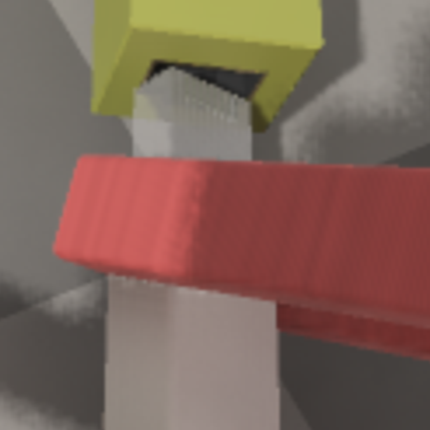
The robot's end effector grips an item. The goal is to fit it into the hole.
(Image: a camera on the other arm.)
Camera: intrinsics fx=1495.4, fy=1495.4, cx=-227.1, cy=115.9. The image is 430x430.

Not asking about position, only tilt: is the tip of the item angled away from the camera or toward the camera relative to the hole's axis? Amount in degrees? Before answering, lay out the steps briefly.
If it were straight, the item would be seen about 60° from end-on
It's seen about 57° from end-on
Its rear end leans 60 - 57 = 3° toward the camera, so its tip points away from the camera
=> away, 3°
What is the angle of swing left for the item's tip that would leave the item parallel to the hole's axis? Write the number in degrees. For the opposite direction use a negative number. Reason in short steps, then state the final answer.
Tip at [191, 94]
30 mm back along its center line: [191, 328]
If it were straight, that would be at [195, 335]
The difference has a component of 3.7 px left
At about 9.67 px/mm, that's 3.7 / 9.67 = 0.4 mm
Its rear end leans asin(0.4 / 30) = 1° that way, so its tip points right
=> 1
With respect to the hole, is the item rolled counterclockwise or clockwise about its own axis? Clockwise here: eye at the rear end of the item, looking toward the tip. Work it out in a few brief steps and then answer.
Across its tip, its midline runs from [152, 76] to [230, 111]
Matched to the hole, that would run from [142, 87] to [241, 101]
So it's rolled about 25° clockwise
=> clockwise
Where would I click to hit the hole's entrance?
[200, 83]
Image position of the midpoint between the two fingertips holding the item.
[175, 244]
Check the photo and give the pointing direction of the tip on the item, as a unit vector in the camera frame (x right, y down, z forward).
[0.15, -0.84, 0.52]
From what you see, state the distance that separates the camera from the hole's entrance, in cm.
18.3 cm
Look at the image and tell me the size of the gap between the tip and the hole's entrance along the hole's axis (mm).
1.6 mm
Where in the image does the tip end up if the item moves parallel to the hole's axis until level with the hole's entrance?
[191, 82]
